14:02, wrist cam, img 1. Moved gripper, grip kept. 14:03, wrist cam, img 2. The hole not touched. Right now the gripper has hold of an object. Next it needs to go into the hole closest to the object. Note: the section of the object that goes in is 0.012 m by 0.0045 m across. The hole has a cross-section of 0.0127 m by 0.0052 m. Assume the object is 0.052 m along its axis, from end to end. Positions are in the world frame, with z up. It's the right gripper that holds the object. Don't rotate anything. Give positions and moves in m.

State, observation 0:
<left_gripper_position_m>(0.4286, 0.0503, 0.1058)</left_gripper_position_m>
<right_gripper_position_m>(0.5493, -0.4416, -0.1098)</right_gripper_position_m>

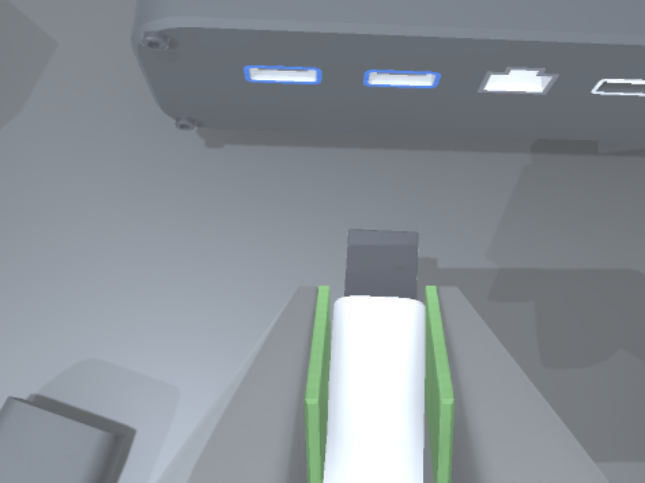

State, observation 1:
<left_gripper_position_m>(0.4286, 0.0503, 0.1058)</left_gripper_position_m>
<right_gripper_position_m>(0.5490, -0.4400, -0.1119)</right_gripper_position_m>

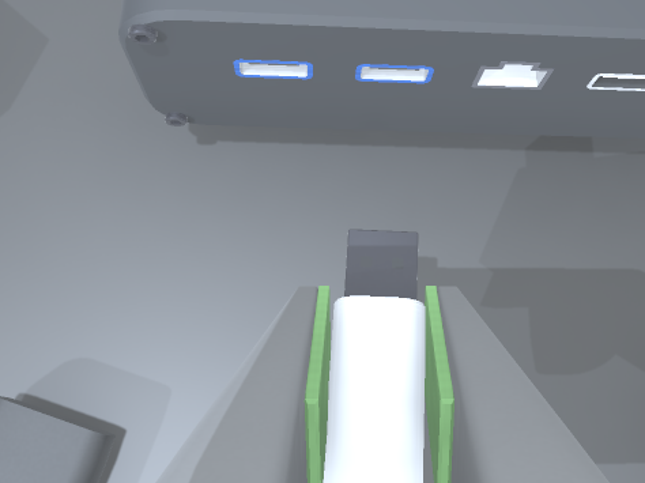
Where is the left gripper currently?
(0.4286, 0.0503, 0.1058)
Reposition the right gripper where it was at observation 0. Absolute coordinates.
(0.5493, -0.4416, -0.1098)
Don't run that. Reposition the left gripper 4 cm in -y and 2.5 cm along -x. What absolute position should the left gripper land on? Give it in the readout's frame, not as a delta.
(0.4036, 0.0103, 0.1058)
